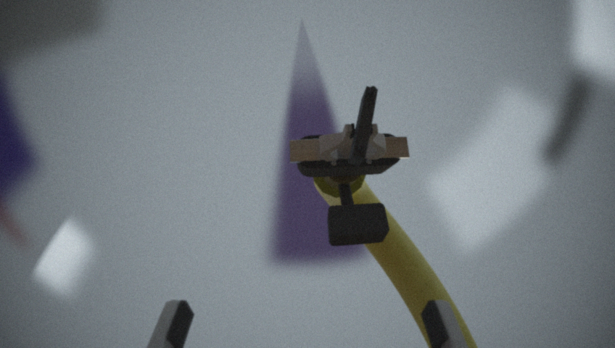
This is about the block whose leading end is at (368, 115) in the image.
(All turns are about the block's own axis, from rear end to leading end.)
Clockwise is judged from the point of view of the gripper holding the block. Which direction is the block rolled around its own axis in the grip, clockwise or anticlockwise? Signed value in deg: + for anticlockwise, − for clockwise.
17
